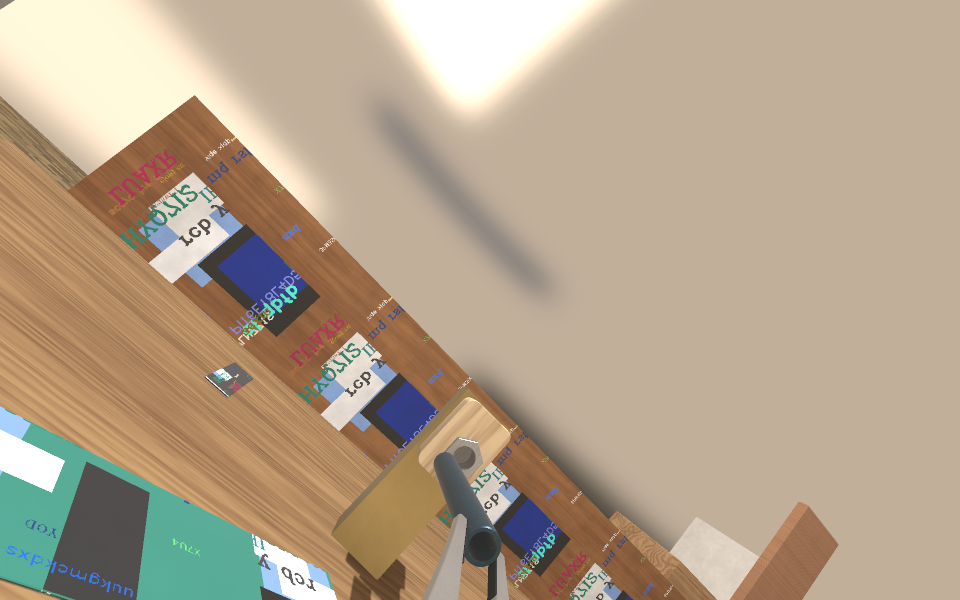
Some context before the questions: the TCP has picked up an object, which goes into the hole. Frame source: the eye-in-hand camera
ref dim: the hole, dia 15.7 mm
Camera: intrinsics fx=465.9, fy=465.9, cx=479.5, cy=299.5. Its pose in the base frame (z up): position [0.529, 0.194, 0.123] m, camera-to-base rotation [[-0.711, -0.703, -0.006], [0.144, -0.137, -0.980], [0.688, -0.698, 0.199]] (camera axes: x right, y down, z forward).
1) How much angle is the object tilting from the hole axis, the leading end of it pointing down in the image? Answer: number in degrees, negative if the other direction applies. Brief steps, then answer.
Leading end at [444, 463]
50 mm back along its center line: [454, 485]
If it were straight, that would be at [451, 482]
The difference has a component of 3.4 px down in the image
At about 1.85 px/mm, that's 3.4 / 1.85 = 1.8 mm
Its tail end leans asin(1.8 / 50) = 2° that way, so its leading end points up in the image
So: -2
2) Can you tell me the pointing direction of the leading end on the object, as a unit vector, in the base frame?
[0.06, -1.00, 0.00]
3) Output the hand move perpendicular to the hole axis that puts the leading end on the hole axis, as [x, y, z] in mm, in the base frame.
[-7.4, 0.0, 11.5]
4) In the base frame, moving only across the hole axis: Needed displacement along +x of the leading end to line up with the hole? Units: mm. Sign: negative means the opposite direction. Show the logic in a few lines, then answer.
Move right ≈ 13.3 mm, along [-0.72, 0.00, 0.70]
Move down in the image ≈ -3.1 mm, along [-0.70, 0.00, -0.72]
x: 13.3 × -0.72 + -3.1 × -0.7 = -7.4 mm
So: -7.4
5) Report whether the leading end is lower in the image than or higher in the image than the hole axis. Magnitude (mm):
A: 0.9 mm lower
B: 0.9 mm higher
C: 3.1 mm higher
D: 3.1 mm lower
D
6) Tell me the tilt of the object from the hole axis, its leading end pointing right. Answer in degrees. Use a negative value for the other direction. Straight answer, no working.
-2
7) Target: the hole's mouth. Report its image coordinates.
[464, 457]
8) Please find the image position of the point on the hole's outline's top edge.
[464, 446]
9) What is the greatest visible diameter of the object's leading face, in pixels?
24 px
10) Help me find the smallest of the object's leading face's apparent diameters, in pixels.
22 px
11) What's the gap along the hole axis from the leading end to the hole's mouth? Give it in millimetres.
Unclear when looking along the axis: roughly 0 to 30 mm. A side view would help.
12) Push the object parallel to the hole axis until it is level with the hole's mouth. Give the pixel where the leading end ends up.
[444, 463]
